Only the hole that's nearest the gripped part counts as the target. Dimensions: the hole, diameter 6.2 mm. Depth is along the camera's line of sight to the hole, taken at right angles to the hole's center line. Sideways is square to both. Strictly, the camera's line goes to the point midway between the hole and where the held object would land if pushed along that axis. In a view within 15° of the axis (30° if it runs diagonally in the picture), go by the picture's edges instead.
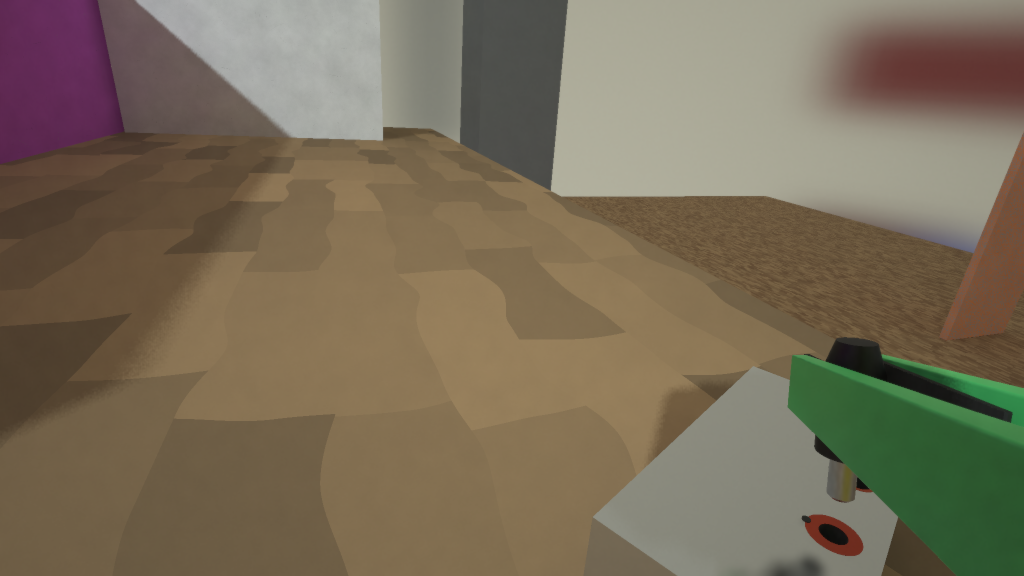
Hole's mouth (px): [833, 534]
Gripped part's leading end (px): [840, 498]
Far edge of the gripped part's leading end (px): [841, 494]
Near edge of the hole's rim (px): [830, 542]
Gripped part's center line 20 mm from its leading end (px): [849, 414]
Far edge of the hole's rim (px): [836, 526]
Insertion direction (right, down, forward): [-0.06, 0.93, 0.36]
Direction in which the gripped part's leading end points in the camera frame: [0.00, 0.99, 0.16]
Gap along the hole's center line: 10.5 mm
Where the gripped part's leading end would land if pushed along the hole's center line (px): [826, 532]

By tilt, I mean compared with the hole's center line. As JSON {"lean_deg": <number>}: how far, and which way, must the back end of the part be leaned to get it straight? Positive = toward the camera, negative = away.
{"lean_deg": 7}

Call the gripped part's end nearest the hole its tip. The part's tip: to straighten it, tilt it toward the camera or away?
Away, by 7°.

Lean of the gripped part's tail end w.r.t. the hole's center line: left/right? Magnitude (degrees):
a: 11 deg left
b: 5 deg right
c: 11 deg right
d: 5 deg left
a
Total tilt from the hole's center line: 13 deg
